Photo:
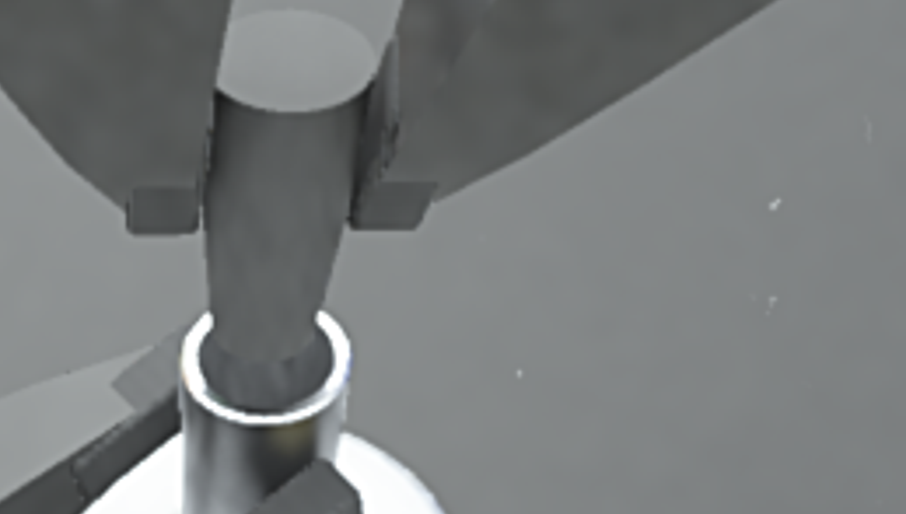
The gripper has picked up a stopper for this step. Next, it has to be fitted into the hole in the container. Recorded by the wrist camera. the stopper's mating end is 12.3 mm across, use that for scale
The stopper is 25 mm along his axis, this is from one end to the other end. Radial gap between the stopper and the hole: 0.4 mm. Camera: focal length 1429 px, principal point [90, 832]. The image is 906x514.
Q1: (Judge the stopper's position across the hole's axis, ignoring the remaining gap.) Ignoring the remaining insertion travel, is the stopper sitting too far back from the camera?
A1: Yes.
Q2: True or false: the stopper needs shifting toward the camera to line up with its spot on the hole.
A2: True
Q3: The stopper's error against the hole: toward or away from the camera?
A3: Away
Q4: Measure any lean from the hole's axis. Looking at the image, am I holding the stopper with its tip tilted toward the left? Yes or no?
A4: Yes
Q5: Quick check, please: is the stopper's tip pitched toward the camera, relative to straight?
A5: Yes
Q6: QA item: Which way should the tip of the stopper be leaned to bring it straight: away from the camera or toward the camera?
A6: The tip should be leaned 3° away from the camera.
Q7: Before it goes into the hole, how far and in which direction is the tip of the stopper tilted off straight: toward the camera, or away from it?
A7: 3° toward the camera
